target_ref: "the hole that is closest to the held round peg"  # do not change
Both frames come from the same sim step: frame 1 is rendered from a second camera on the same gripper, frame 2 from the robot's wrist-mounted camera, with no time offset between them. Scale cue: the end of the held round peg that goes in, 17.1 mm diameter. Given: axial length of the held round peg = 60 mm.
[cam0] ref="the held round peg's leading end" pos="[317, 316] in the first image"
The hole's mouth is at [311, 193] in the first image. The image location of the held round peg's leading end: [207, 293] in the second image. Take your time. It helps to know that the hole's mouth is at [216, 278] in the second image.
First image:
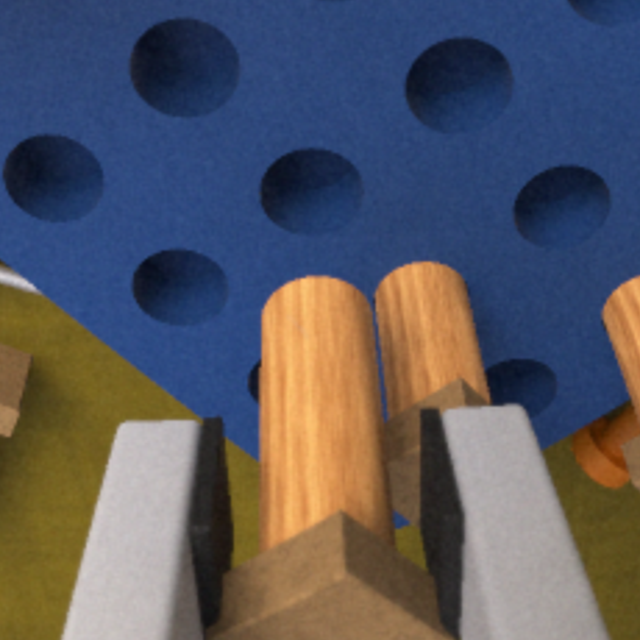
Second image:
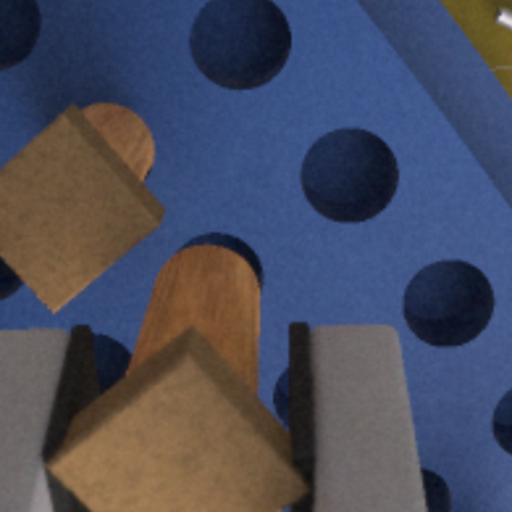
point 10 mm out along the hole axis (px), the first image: [313, 226]
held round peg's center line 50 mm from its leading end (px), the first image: [329, 577]
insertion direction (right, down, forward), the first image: [-0.05, -0.59, 0.81]
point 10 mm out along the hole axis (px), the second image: [213, 296]
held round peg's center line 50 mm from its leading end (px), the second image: [183, 436]
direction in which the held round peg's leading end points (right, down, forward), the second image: [-0.01, -0.45, 0.89]
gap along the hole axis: 26 mm
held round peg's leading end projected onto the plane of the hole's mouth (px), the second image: [215, 247]
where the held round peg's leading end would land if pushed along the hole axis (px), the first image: [313, 222]
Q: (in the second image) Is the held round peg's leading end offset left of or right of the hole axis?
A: left
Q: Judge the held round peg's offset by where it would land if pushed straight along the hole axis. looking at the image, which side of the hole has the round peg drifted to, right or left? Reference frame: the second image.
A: left
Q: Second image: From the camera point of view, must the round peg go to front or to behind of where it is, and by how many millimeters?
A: To behind, 6 mm
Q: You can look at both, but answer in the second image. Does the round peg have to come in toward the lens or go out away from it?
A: out
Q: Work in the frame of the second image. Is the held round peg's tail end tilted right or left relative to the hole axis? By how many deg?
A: 0°
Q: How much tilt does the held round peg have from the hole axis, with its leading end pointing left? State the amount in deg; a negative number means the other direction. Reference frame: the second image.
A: 0
